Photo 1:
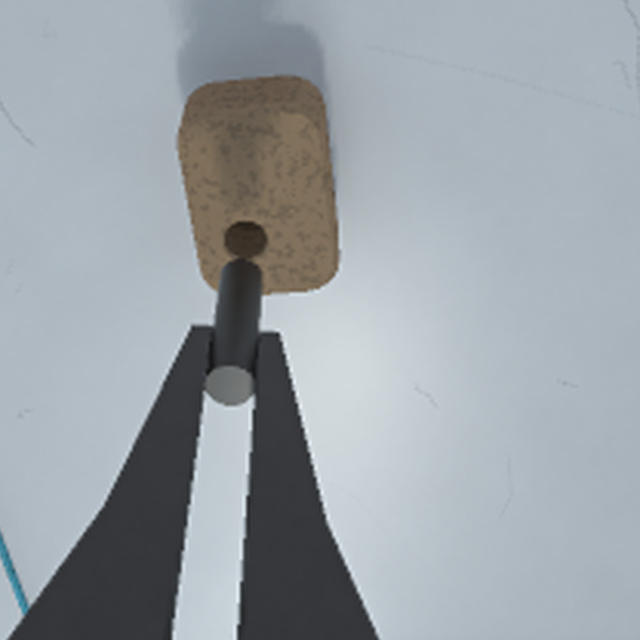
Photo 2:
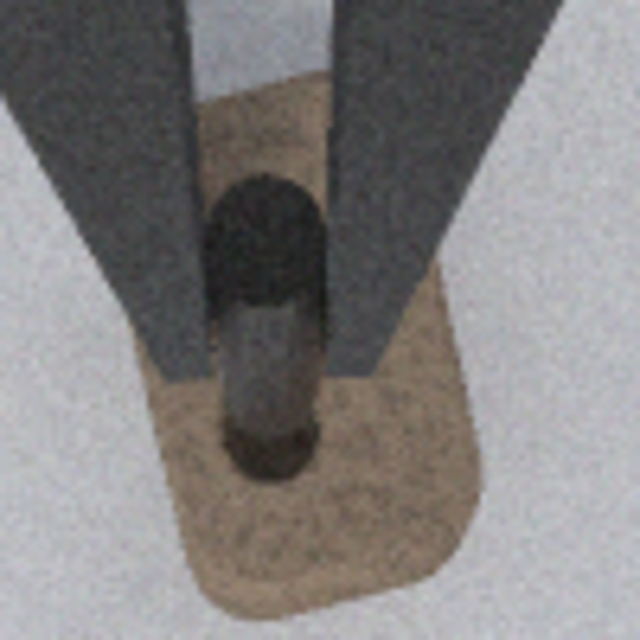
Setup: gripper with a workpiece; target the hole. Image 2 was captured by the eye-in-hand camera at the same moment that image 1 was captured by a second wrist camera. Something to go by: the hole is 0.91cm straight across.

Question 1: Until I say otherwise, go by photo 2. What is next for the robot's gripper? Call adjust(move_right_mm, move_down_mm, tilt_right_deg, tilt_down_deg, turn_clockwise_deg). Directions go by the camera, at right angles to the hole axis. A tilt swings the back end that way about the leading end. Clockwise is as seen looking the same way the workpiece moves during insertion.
adjust(0.0, 0.2, 0, 0, 0)
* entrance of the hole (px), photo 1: (245, 241)
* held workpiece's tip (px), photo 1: (241, 277)
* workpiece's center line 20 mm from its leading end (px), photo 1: (235, 338)
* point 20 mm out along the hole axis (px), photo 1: (239, 296)
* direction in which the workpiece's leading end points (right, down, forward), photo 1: [0.01, -0.51, 0.86]
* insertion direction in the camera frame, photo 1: [0.01, -0.51, 0.86]
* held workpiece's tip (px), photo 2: (270, 386)
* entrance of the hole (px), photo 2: (271, 430)
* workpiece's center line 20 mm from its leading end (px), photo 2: (267, 308)
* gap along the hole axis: 14 mm
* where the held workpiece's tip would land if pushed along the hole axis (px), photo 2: (271, 428)
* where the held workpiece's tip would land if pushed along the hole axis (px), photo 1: (245, 240)
